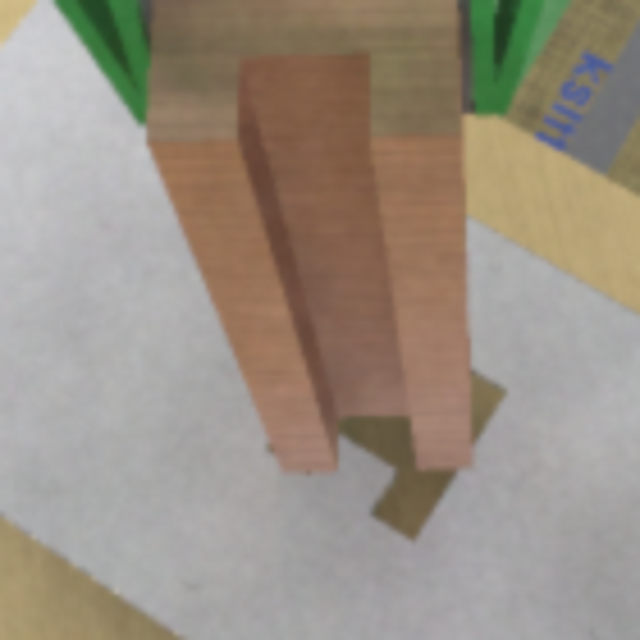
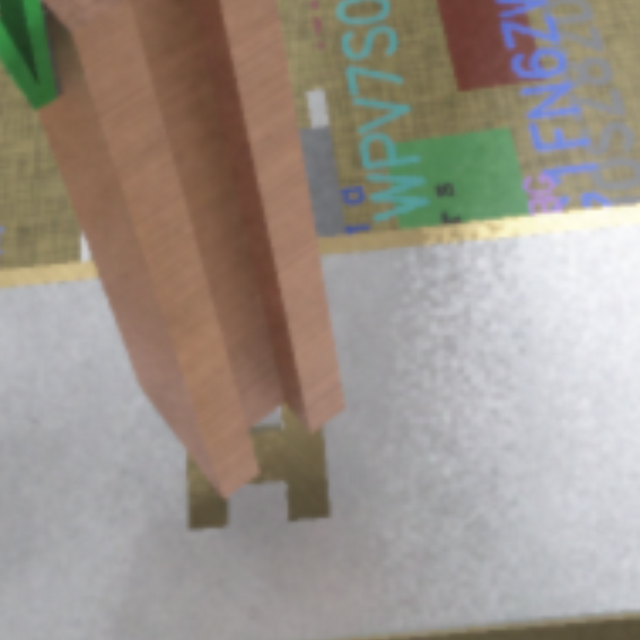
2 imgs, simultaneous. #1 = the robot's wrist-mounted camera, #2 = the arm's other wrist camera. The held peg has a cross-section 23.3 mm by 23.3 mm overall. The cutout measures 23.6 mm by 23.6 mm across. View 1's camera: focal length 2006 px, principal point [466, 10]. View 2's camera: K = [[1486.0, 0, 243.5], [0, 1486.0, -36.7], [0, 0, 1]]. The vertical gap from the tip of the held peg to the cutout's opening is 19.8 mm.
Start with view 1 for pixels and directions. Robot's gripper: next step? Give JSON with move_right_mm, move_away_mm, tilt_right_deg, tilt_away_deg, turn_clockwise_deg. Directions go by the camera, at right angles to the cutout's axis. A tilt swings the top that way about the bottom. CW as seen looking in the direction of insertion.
{"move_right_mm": 0.1, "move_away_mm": -0.1, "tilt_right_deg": 0, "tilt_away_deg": 1, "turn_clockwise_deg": 33}
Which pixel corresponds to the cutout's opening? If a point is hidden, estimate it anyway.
[387, 419]
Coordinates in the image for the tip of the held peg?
[377, 377]
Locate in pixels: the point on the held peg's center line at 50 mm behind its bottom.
[352, 245]
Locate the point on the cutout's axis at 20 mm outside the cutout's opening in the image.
[378, 377]
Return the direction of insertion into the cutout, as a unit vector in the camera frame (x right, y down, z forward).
[0.02, 0.44, 0.90]
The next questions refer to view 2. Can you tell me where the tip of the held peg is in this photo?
[241, 398]
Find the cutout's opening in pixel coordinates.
[254, 454]
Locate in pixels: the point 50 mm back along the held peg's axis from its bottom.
[193, 221]
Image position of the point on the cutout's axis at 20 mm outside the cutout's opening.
[240, 398]
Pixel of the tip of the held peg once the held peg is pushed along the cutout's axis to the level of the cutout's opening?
[255, 454]
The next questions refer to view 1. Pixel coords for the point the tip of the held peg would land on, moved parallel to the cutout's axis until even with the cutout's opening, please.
[386, 418]
